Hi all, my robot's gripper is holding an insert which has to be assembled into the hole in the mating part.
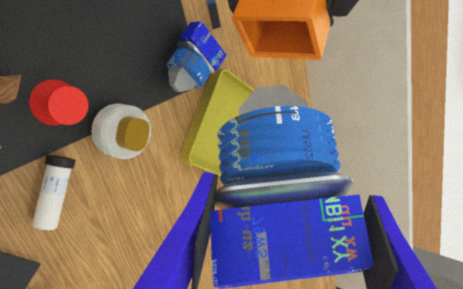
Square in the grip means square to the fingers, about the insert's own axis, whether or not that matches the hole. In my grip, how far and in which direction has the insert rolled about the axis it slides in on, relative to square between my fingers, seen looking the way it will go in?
7° counterclockwise

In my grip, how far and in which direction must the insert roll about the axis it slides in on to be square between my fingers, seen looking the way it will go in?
7° clockwise

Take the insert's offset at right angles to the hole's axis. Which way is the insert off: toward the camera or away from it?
Toward the camera, 4.6 mm.

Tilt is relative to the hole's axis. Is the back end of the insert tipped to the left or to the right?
right

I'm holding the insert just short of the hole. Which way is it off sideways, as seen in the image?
Right.

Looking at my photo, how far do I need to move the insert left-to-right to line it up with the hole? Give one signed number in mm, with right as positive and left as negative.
-4.1 mm

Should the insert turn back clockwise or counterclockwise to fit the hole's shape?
counterclockwise

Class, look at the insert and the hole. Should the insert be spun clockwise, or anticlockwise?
anticlockwise
